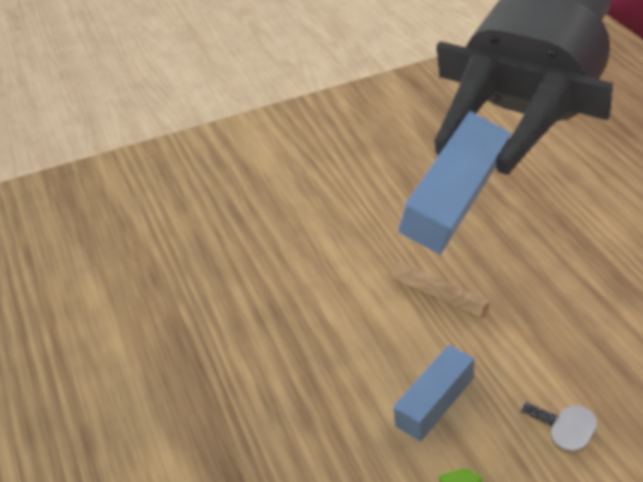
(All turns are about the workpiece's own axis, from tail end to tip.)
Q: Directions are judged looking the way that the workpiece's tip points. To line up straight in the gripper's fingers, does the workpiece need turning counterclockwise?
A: No
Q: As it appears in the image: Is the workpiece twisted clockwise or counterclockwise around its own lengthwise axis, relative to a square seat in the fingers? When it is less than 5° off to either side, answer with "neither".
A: Clockwise
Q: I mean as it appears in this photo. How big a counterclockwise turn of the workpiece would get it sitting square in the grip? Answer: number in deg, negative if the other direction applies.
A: 18
